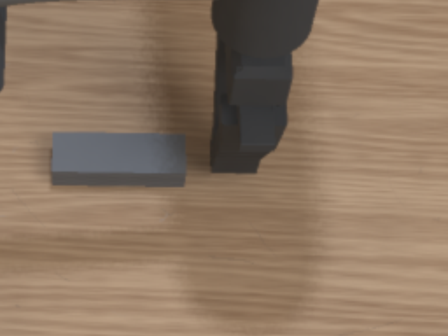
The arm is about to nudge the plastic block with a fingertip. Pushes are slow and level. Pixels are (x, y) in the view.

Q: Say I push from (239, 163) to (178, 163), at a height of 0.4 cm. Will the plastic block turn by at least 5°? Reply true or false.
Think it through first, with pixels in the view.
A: In the view, it goes mostly left.
The center of mass is at (118, 159).
The push's line passes through the center of mass.
Pushing left, through the center of mass, slides it with almost no turn.
Answer: false
